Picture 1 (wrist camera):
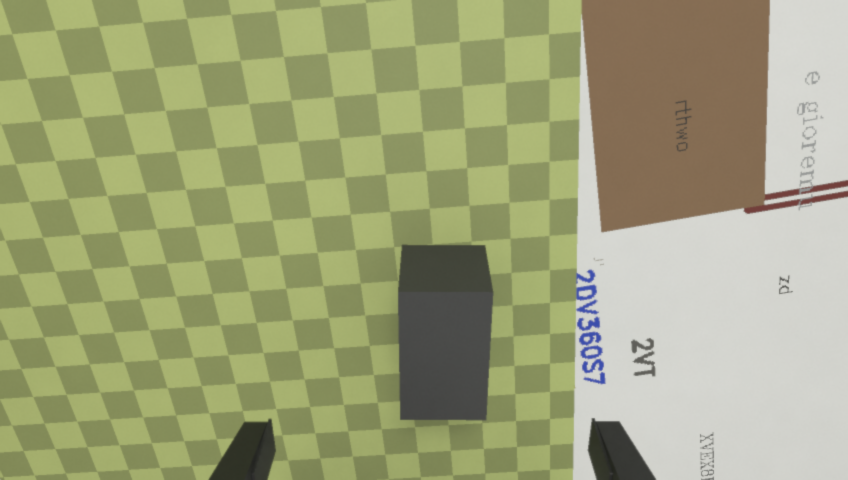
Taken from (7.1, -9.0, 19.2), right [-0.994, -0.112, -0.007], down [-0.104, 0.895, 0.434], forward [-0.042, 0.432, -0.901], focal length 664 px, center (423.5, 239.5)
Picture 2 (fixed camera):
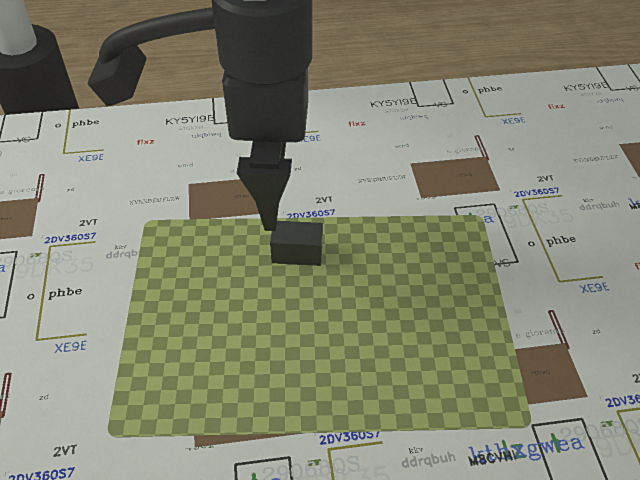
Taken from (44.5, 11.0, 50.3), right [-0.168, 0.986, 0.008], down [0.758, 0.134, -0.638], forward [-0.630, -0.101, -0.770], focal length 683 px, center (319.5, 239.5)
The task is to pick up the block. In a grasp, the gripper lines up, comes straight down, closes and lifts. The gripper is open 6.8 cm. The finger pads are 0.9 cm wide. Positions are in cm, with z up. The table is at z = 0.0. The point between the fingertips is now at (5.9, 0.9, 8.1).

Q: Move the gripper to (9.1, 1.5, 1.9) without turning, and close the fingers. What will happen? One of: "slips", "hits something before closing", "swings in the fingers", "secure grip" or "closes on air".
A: hits something before closing

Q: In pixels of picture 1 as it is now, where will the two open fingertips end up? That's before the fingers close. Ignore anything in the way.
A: (213, 294) and (438, 294)
